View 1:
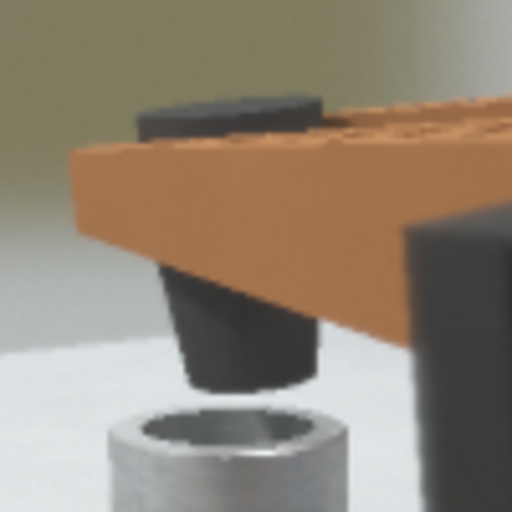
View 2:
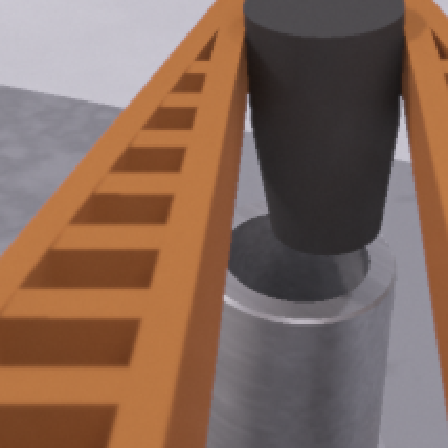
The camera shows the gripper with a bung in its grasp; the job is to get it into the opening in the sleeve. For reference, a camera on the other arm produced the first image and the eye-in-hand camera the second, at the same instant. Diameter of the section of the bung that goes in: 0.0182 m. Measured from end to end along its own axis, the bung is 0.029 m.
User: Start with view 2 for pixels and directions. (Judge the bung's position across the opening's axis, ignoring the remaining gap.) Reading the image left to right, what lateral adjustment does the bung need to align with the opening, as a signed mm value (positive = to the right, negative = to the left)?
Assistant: -3 mm

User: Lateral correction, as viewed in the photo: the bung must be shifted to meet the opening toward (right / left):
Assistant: Left

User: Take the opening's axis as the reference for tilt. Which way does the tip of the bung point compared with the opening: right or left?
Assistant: Right

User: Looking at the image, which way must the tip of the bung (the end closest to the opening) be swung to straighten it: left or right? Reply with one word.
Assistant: left

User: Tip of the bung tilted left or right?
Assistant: Right
